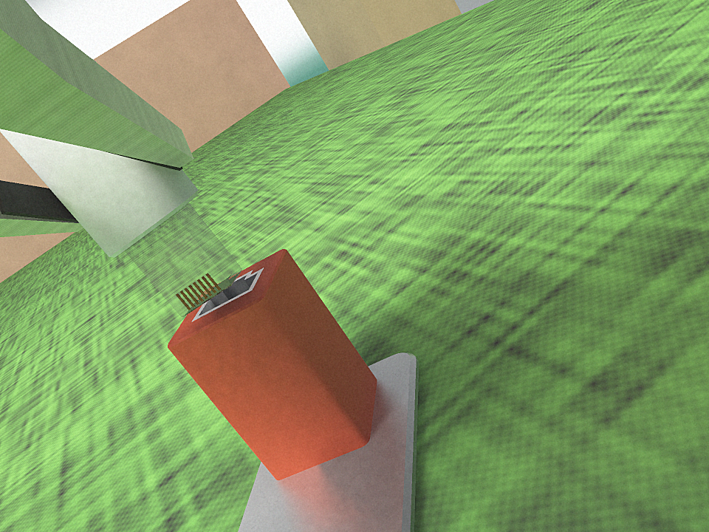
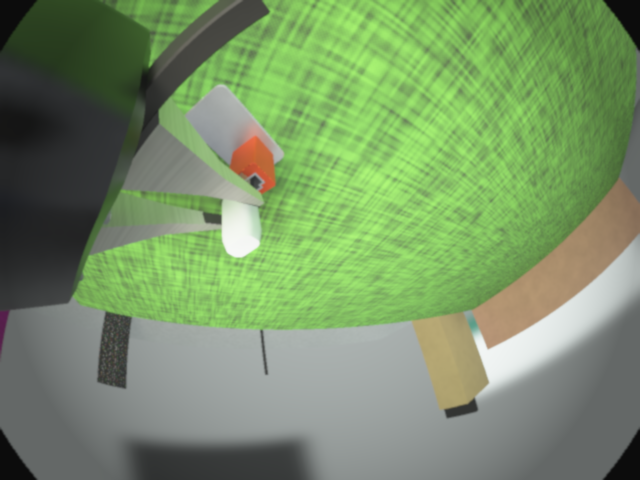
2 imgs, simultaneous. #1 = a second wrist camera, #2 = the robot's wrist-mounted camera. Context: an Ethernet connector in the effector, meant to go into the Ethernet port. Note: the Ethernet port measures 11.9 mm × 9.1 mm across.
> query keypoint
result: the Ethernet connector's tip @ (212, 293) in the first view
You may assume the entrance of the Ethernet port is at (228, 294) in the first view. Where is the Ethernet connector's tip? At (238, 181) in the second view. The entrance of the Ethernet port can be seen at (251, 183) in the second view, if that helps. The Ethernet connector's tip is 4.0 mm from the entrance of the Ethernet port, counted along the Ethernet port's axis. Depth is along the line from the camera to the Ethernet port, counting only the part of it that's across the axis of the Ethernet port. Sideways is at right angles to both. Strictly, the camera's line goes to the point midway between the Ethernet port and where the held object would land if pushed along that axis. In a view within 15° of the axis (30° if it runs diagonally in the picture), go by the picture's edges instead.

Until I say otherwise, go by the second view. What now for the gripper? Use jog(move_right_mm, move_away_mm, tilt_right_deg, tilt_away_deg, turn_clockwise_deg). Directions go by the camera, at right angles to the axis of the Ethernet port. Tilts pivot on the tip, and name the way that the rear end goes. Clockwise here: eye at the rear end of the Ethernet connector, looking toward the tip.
jog(7.7, 4.1, -5, 1, 1)
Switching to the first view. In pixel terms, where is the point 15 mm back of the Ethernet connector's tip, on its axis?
(156, 225)
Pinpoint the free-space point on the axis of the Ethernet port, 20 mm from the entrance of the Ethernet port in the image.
(163, 208)
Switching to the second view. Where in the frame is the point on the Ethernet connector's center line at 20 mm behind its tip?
(239, 204)
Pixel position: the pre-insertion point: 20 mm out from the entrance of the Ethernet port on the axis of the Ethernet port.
(250, 206)
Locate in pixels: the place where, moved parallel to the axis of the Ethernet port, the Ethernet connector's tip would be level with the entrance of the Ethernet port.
(238, 177)
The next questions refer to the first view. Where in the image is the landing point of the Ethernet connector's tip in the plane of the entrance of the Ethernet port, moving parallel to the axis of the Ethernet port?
(226, 311)
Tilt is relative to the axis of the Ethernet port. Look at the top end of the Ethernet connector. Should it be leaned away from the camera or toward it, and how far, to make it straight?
Toward the camera, 5 degrees
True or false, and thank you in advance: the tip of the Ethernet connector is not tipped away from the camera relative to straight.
True
